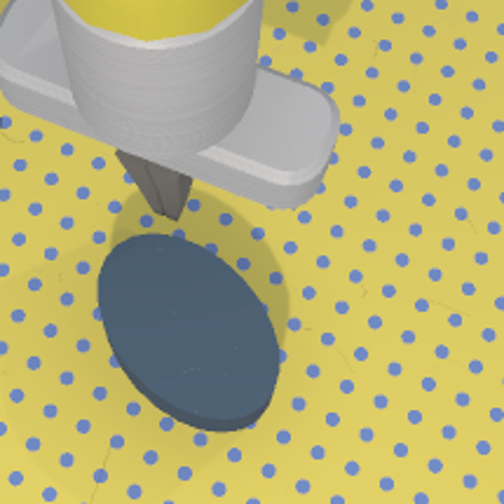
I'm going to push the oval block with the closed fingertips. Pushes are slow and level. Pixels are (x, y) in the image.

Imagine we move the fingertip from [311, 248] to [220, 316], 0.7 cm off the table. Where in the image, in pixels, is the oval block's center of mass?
[188, 334]

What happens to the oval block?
It slides along with almost no turn.
